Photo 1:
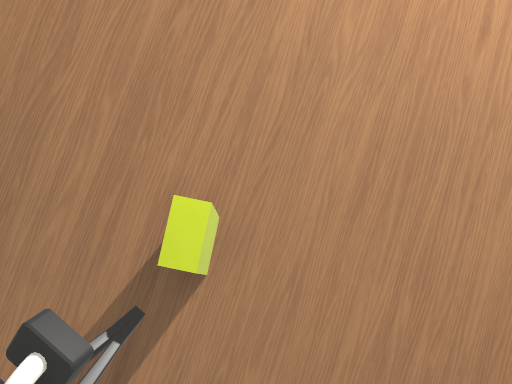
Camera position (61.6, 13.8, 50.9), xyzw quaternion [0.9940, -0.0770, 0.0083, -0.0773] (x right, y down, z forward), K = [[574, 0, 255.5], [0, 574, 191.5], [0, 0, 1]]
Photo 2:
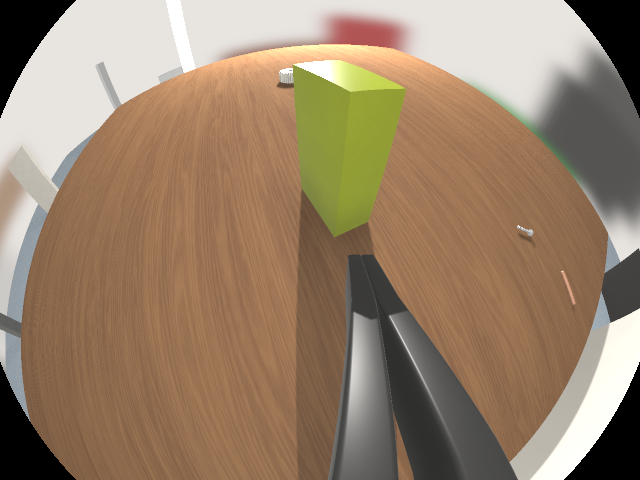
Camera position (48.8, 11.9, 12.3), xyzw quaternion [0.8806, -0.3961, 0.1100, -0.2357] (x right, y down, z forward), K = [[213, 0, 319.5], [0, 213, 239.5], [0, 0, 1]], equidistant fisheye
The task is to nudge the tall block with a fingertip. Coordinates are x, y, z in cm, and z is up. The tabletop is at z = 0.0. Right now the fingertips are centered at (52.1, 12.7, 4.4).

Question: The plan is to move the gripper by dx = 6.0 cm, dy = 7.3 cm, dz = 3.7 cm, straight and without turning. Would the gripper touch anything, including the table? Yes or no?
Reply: Yes

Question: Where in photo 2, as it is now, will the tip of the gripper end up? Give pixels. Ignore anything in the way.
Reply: (321, 88)

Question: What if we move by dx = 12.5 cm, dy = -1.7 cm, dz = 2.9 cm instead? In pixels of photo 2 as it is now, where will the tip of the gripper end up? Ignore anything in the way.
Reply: (485, 133)

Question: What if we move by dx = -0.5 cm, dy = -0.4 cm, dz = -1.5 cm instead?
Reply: (352, 299)

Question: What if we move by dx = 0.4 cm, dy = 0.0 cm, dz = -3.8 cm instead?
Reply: (351, 293)

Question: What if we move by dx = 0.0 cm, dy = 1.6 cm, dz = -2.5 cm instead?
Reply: (327, 273)

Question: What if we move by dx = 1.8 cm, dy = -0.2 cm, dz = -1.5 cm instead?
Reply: (378, 262)

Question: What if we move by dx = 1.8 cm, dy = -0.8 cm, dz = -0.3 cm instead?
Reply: (394, 259)
